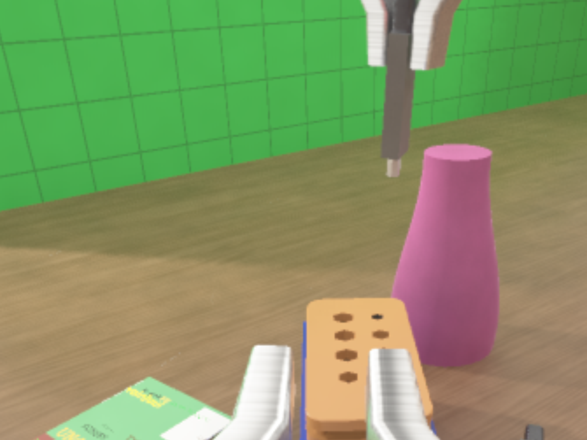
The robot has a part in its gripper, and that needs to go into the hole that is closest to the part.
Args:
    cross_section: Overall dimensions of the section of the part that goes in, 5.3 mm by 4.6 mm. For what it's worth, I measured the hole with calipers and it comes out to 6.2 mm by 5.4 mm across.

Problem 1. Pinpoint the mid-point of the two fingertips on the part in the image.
(405, 65)

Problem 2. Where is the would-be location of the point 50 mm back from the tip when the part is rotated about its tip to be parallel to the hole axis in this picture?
(398, 36)

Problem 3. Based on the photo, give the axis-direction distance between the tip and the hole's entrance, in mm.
63.8 mm

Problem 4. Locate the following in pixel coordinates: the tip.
(393, 175)

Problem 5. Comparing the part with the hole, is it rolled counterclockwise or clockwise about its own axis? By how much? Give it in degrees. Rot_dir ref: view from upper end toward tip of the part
Unclear from this view: probably between 73 degrees clockwise and 11 degrees clockwise. I'd look again from closer, or from another side.

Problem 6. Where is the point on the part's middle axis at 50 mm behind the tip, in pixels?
(403, 38)

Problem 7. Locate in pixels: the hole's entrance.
(377, 316)

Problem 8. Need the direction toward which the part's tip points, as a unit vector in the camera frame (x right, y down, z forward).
[0.00, 0.77, 0.63]

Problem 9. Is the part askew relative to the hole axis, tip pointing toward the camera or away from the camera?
away

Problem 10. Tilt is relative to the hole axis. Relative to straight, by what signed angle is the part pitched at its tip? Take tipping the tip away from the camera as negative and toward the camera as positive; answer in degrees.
-7°

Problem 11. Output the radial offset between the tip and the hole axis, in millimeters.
4.9 mm
